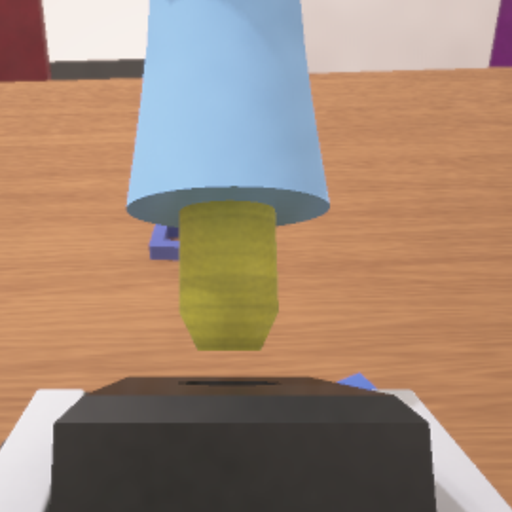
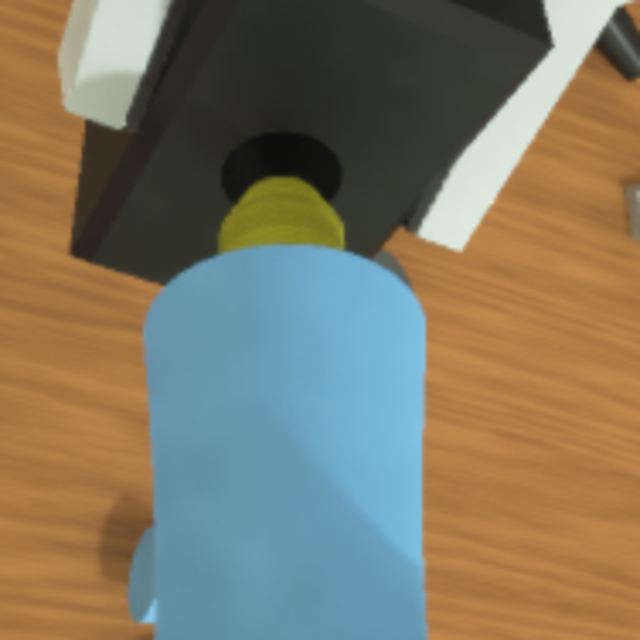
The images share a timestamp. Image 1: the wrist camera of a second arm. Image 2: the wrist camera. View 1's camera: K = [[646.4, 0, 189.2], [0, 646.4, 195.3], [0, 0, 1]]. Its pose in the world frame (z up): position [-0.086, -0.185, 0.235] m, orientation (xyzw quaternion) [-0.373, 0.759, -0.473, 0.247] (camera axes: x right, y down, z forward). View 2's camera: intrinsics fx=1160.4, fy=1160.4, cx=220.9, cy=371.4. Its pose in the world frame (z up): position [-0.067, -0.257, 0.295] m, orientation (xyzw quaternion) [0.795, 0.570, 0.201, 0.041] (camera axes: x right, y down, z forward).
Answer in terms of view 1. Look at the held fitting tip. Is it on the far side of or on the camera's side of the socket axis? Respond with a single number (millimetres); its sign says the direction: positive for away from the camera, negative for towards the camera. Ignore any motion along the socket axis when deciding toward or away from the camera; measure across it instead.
0
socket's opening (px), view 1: [229, 383]
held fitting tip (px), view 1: [229, 350]
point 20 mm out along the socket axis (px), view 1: [226, 223]
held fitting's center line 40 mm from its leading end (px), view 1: [225, 54]
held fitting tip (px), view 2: [281, 204]
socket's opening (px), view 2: [281, 177]
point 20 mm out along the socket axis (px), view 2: [284, 327]
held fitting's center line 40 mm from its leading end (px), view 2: [288, 553]
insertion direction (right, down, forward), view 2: [0.02, -0.80, 0.59]
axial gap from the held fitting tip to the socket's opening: 4 mm
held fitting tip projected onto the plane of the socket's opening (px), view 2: [280, 177]
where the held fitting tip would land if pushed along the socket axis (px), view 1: [229, 382]
